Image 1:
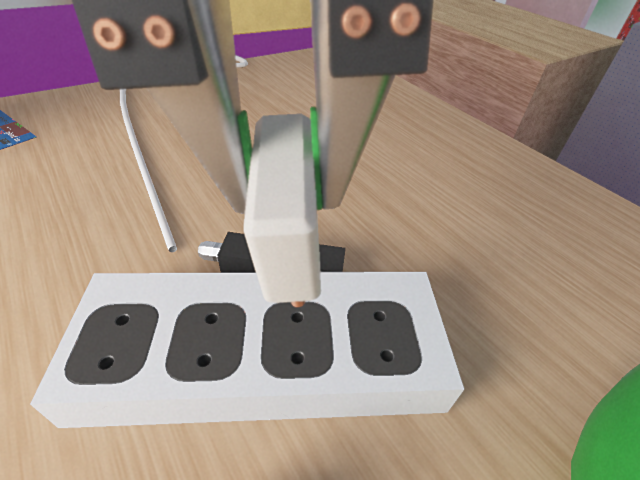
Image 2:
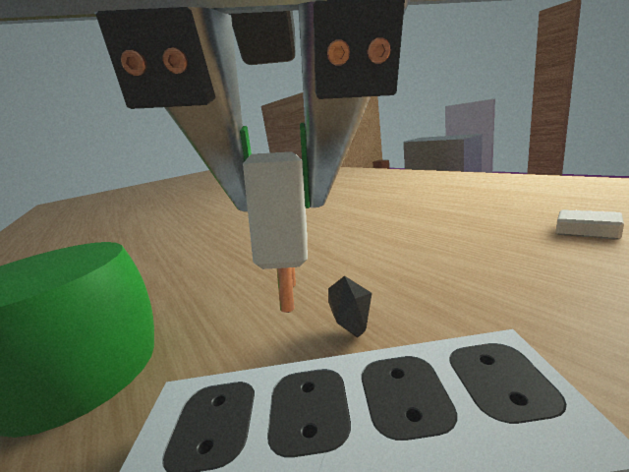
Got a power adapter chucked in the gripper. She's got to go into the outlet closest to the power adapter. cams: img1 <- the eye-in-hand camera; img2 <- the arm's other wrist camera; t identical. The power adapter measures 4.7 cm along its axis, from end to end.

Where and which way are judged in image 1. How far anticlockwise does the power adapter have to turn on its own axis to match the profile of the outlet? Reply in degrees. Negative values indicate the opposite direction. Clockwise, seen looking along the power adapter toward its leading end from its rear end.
0

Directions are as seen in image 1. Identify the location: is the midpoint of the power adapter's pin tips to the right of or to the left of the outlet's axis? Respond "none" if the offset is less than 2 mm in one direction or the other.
none

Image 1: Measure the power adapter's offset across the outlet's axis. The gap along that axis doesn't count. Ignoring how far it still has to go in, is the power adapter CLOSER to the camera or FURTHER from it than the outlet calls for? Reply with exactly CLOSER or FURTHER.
CLOSER

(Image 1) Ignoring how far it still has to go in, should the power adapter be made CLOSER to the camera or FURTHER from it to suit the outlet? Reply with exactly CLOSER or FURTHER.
FURTHER

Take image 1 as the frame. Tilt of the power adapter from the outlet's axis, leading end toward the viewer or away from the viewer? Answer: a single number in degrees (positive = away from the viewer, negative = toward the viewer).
+6

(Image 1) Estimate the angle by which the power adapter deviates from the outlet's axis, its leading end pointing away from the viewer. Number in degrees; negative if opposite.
+6

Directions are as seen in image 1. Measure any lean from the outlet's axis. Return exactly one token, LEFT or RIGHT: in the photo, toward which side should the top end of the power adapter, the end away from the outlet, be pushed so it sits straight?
RIGHT

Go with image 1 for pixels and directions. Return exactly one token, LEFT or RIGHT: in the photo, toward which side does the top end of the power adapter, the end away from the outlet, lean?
LEFT
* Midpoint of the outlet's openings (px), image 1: [297, 336]
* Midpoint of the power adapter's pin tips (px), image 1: [298, 275]
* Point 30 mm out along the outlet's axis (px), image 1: [298, 291]
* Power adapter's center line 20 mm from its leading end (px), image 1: [292, 235]
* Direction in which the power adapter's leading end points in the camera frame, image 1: [0.02, 0.63, 0.77]
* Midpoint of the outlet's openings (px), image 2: [308, 406]
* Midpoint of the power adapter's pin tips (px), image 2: [288, 297]
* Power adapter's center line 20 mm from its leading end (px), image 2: [284, 239]
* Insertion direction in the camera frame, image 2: [0.15, 0.93, 0.32]
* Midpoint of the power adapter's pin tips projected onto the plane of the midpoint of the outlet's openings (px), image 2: [308, 396]
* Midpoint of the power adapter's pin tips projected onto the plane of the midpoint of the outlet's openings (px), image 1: [297, 346]

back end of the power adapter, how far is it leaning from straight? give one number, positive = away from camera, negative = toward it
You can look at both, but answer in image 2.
+5°

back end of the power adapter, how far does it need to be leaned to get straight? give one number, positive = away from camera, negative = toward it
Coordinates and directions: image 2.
-5°
